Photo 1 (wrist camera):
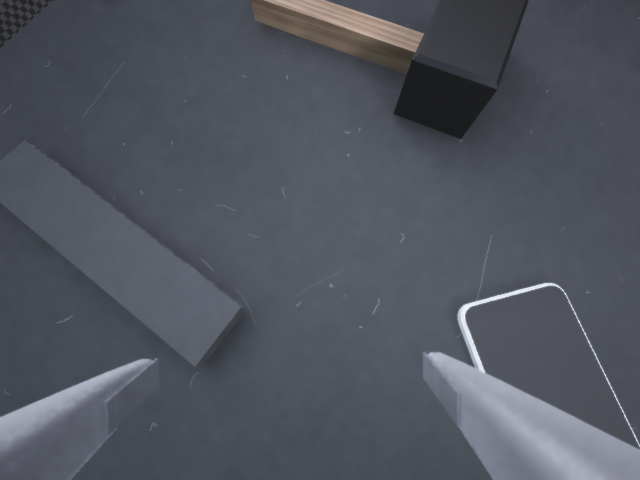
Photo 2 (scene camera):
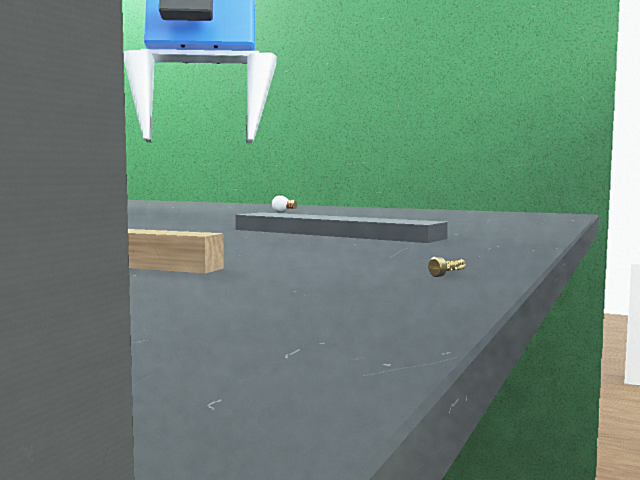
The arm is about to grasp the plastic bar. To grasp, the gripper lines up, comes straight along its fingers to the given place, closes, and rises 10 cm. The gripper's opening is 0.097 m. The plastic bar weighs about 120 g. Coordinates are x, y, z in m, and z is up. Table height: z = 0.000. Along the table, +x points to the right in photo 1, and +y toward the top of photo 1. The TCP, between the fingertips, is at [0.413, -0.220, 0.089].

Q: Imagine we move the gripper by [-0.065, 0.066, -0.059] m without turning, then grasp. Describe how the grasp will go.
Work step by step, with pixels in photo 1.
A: Open fingertips: [118, 243] and [275, 240]
Their height above the table: 0.030 m
Way in: clear.
Between the pads: nothing. They close 0.013 m short of it.
Answer: The fingers miss it, and close on air.

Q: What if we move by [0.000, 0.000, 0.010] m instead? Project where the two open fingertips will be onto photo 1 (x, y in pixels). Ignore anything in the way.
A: [144, 374] and [432, 367]

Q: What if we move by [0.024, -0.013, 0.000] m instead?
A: [220, 412] and [493, 405]

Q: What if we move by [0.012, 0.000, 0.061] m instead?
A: [46, 414] and [604, 400]

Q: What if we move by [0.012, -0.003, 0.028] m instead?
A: [150, 396] and [499, 388]

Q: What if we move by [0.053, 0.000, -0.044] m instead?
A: [307, 360] and [497, 356]

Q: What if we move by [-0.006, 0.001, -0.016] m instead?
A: [164, 363] and [395, 358]
